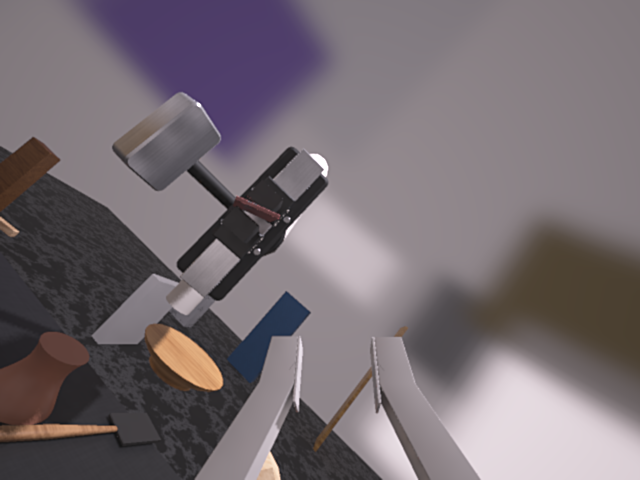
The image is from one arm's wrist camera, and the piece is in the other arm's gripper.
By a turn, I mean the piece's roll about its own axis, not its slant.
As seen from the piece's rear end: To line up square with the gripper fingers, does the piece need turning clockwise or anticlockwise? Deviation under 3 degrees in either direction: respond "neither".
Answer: anticlockwise
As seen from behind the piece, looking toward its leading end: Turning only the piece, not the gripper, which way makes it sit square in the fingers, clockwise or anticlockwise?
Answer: anticlockwise
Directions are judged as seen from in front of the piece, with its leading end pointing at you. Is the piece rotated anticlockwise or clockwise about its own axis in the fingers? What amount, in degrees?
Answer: 19 degrees anticlockwise
